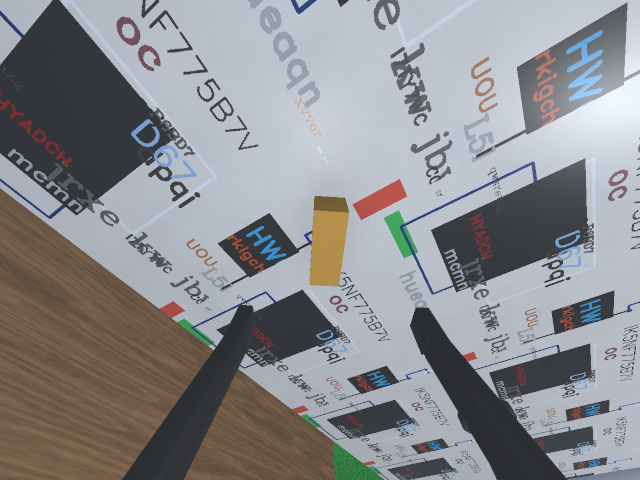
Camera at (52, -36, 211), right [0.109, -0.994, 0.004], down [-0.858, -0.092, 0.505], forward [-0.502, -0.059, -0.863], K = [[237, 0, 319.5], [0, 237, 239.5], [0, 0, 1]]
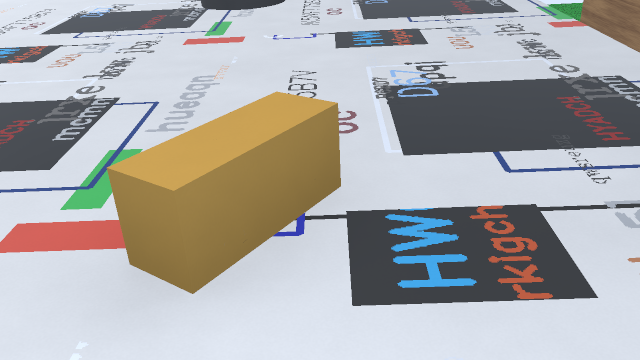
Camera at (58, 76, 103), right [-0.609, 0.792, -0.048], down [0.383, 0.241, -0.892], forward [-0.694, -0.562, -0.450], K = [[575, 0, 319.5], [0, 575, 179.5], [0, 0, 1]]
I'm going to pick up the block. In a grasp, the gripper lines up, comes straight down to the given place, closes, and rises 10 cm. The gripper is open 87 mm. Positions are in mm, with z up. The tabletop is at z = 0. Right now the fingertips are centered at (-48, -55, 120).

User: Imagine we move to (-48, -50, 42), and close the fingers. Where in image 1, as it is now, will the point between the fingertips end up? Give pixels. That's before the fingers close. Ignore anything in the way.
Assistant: (323, 242)

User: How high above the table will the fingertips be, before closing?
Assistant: 42 mm

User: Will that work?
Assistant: No
